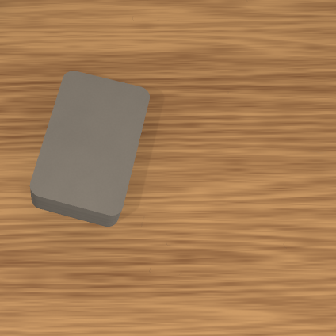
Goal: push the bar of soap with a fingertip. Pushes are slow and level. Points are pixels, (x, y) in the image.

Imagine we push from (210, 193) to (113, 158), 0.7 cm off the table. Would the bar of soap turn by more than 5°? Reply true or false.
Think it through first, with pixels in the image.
In the image, it goes mostly left.
The center of mass is at (90, 147).
The push's line passes through the center of mass.
Pushing left, through the center of mass, slides it with almost no turn.
Answer: false
